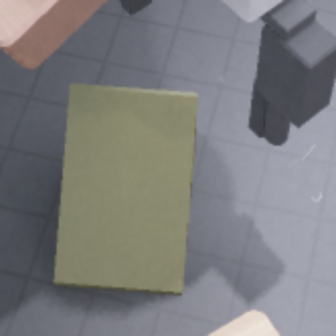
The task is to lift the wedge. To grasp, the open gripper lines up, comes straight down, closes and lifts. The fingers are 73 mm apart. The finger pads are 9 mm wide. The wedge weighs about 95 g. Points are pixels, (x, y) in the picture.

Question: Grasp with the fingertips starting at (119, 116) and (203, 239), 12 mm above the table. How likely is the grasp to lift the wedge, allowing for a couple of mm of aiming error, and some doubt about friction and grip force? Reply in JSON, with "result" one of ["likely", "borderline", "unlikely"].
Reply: {"result": "unlikely"}
